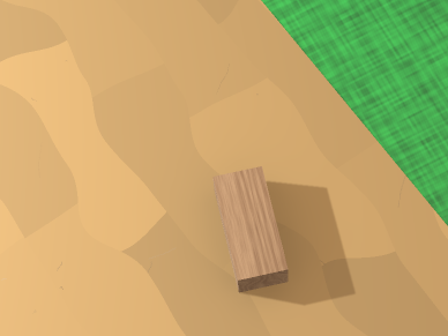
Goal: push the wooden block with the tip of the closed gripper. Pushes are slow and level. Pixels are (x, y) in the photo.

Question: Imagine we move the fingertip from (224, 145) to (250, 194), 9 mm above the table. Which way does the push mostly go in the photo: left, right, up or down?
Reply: down

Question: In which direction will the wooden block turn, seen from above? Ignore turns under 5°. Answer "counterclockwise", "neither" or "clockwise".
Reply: clockwise
